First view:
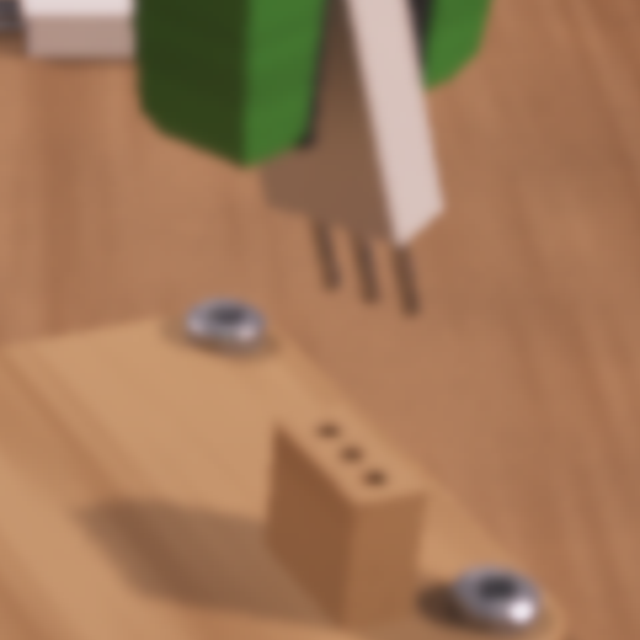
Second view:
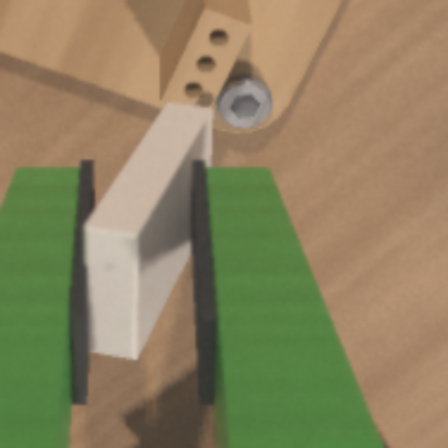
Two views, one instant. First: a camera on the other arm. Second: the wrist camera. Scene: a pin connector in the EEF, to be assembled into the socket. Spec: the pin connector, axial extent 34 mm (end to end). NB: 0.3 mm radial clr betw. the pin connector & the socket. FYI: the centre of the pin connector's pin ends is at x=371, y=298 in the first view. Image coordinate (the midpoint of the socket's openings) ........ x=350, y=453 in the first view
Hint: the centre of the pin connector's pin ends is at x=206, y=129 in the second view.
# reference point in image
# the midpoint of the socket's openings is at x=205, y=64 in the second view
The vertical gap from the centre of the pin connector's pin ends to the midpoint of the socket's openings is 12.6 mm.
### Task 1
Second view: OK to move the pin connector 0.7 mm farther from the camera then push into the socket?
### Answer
Not yet. That move goes the wrong way. Swing the pin connector's back end 15° right and 8° farther from the camera, pivoting on its leading end. Roll it 22° clockwise, as seen from its back end. Move the pin connector 0.7 mm closer to the camera. Then slide it straight in.
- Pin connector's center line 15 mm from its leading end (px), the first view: x=332, y=109
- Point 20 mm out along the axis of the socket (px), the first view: x=378, y=192
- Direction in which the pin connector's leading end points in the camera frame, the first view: [0.27, 0.70, 0.66]
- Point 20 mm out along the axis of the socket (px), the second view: x=213, y=162
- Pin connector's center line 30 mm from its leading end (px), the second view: x=122, y=273
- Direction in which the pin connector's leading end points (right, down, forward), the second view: [0.27, -0.30, 0.92]
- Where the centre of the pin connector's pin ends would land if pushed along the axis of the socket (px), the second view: x=201, y=70
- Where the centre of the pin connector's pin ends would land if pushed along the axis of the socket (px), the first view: x=354, y=459
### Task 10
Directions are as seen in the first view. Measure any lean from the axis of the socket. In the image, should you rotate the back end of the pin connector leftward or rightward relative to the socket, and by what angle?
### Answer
Rightward, 15°
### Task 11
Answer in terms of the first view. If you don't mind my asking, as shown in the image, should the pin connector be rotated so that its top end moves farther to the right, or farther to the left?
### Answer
Its top end should move 15° farther to the right.
